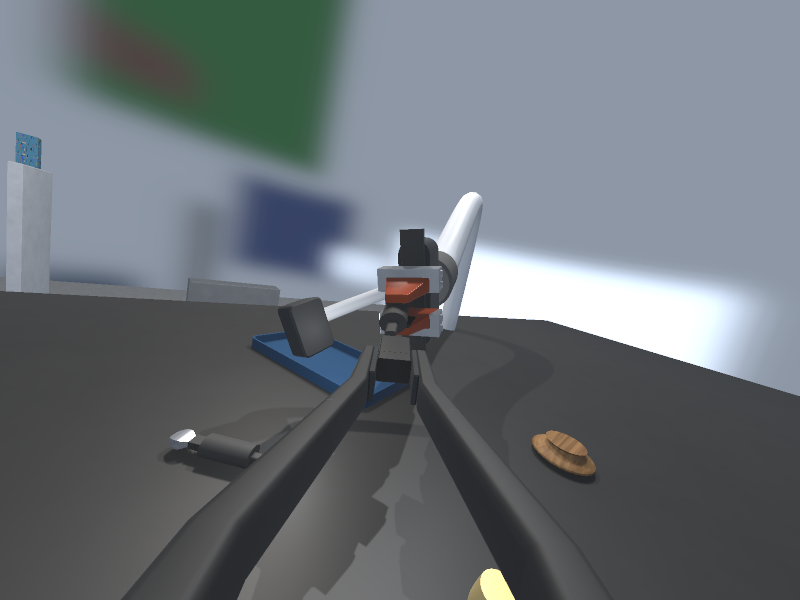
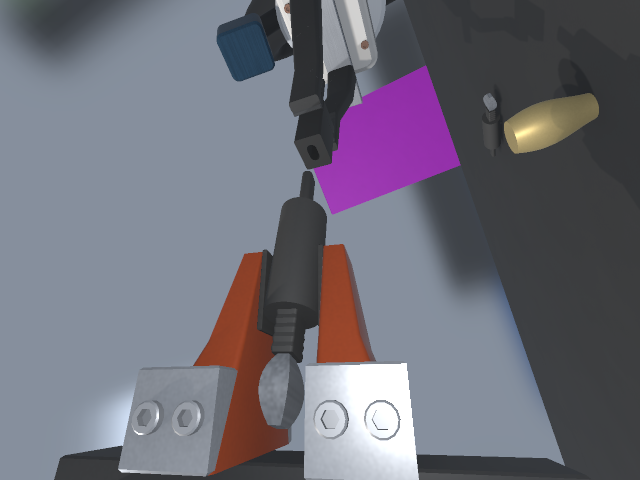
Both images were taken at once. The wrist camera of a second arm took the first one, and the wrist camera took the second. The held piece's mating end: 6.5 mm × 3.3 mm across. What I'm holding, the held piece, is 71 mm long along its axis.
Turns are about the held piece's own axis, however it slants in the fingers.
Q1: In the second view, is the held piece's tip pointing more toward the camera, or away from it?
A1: away
